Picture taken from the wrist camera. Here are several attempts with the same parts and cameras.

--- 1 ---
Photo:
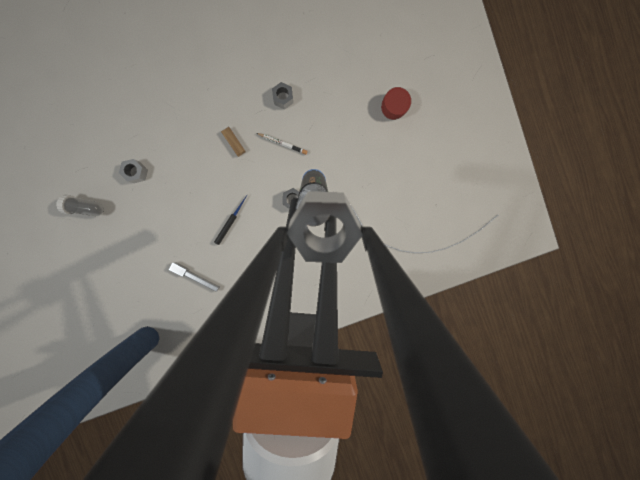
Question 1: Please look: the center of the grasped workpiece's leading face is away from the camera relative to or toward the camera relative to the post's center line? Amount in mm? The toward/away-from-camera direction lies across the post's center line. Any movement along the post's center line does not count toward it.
away, 3.2 mm
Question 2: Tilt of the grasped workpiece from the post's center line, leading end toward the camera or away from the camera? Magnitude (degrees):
toward, 4.3°
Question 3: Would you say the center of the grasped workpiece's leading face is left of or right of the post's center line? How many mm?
right, 5.8 mm
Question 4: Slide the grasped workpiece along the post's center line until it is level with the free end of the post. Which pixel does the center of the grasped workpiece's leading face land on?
[324, 215]

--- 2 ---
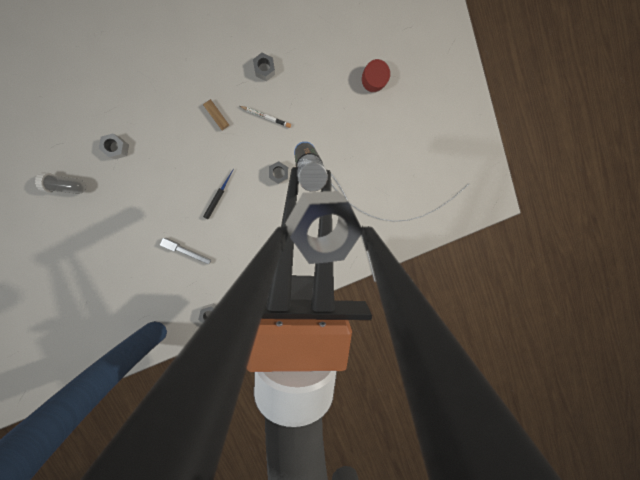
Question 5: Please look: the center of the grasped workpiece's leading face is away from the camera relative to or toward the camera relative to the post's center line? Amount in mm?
away, 12.3 mm
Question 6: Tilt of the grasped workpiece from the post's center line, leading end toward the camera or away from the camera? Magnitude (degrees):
toward, 2.7°
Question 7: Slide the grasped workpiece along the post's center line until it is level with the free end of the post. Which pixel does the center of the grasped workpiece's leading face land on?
[313, 196]

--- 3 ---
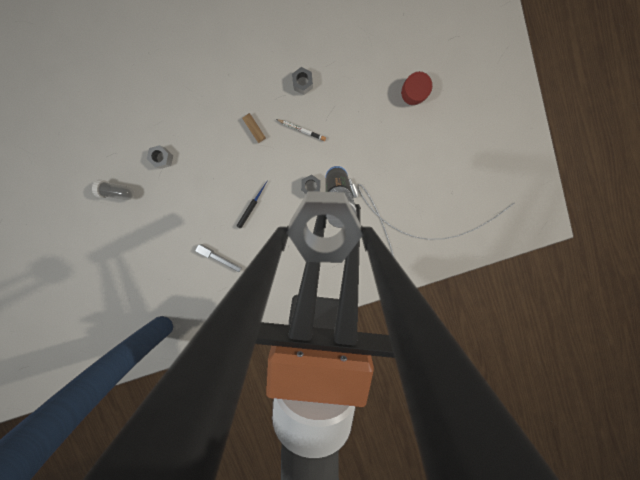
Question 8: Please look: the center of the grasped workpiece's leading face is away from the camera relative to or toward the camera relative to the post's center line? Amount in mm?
toward, 7.9 mm
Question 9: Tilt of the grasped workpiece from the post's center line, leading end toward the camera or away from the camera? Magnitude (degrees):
away, 0.5°
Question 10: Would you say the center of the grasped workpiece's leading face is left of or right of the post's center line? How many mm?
left, 9.9 mm
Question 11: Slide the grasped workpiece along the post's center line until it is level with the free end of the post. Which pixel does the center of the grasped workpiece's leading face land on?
[325, 204]

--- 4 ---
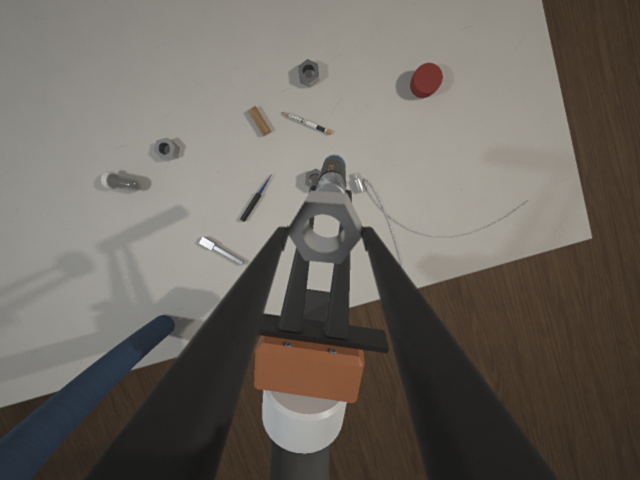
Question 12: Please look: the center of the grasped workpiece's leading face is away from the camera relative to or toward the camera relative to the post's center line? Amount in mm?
away, 3.8 mm
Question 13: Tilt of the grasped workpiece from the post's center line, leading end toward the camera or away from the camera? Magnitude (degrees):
toward, 1.0°
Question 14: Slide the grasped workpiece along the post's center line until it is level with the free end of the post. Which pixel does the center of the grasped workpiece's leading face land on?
[329, 205]

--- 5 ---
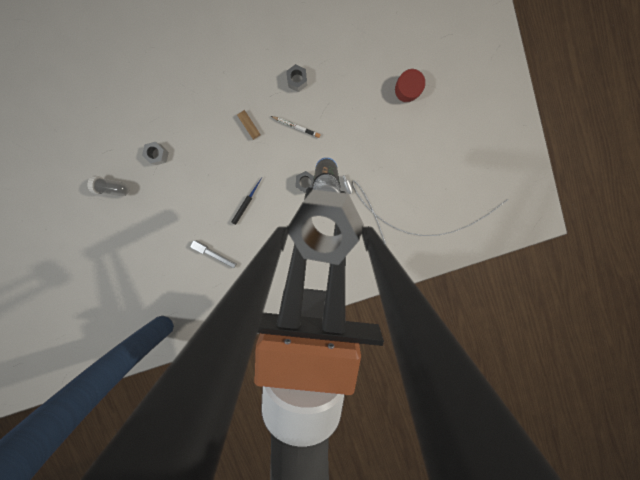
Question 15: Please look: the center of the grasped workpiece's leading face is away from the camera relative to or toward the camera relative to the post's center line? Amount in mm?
away, 0.1 mm
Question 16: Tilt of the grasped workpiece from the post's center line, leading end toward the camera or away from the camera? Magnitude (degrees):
toward, 4.8°
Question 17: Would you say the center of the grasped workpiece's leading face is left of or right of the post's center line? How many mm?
right, 2.0 mm
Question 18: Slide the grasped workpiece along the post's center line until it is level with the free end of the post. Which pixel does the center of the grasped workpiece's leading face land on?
[329, 200]

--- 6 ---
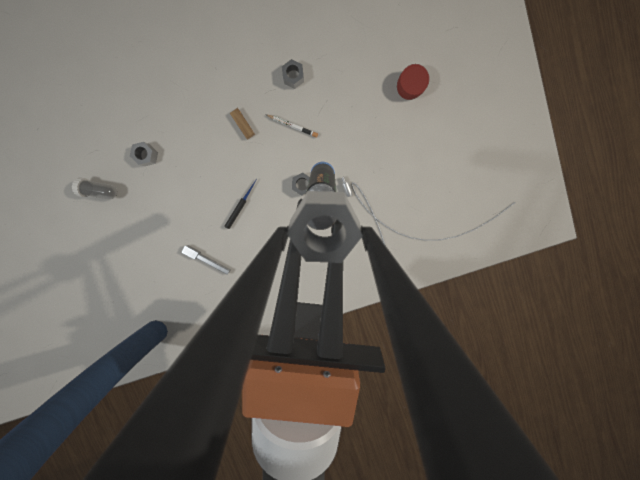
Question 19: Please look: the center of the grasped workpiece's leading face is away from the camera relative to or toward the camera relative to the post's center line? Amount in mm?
toward, 0.2 mm
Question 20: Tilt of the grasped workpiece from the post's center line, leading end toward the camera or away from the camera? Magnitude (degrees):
toward, 2.4°
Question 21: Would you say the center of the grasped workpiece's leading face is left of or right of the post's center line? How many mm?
right, 2.7 mm
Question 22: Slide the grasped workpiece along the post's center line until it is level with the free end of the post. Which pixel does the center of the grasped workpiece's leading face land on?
[325, 214]

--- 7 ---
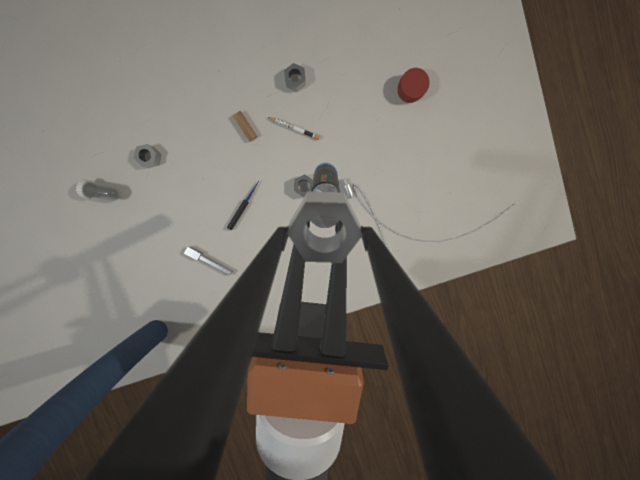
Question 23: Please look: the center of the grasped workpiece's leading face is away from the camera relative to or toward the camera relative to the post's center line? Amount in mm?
0.0 mm
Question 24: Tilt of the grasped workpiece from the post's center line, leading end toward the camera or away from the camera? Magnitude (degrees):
0.0°
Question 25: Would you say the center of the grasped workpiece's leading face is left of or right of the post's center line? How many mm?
0.0 mm
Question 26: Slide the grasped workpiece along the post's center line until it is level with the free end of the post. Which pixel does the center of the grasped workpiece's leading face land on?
[325, 213]

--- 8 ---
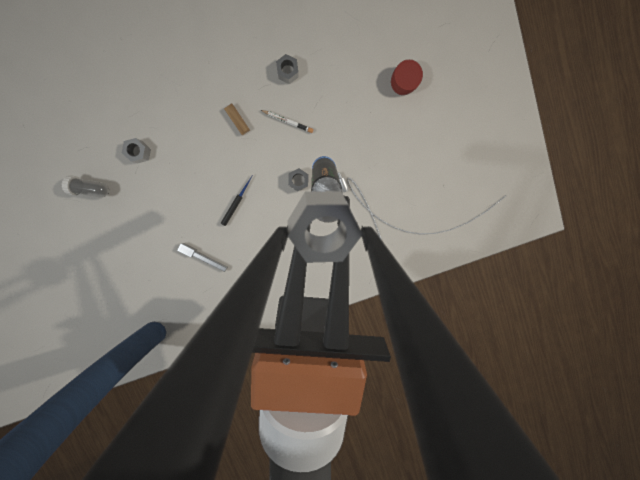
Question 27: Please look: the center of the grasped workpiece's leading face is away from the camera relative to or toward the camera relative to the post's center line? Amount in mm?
away, 2.0 mm
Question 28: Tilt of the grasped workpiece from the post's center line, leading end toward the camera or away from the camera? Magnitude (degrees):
toward, 3.6°
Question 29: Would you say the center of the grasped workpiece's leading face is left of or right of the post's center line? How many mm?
left, 4.2 mm
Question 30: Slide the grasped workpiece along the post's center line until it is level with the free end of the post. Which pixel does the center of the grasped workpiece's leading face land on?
[321, 211]
